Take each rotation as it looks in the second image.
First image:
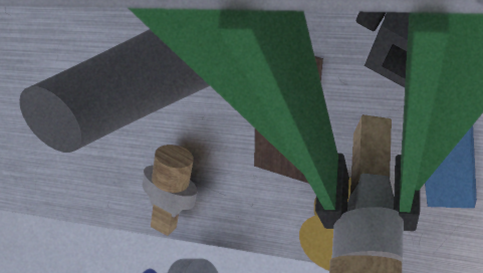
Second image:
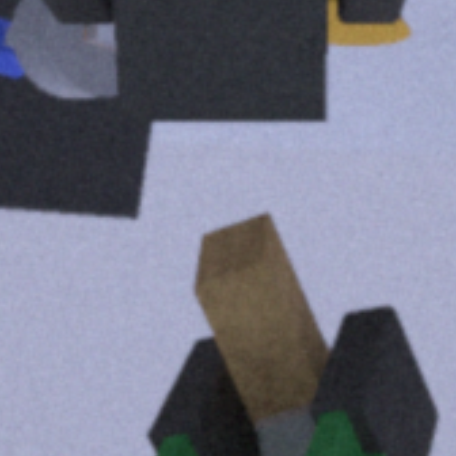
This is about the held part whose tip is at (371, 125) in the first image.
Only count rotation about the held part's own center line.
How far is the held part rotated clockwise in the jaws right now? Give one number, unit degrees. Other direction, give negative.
-15

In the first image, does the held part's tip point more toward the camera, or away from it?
away
